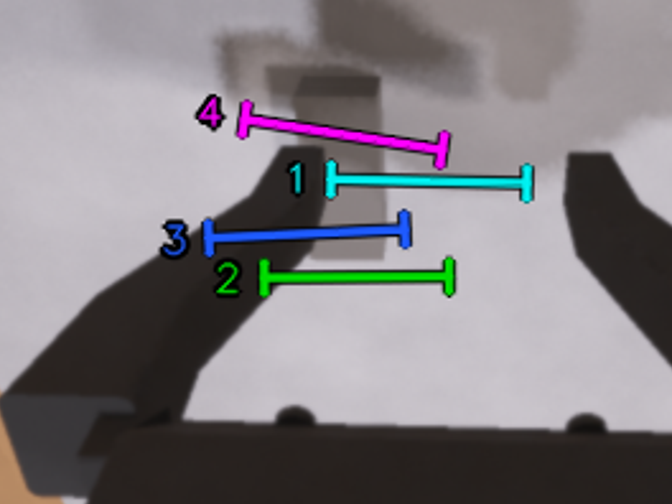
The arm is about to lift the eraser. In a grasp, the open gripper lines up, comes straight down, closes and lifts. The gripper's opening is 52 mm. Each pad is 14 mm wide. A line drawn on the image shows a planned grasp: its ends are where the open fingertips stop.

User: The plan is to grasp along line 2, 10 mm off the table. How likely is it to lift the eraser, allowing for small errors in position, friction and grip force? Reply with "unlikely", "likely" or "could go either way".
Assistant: unlikely
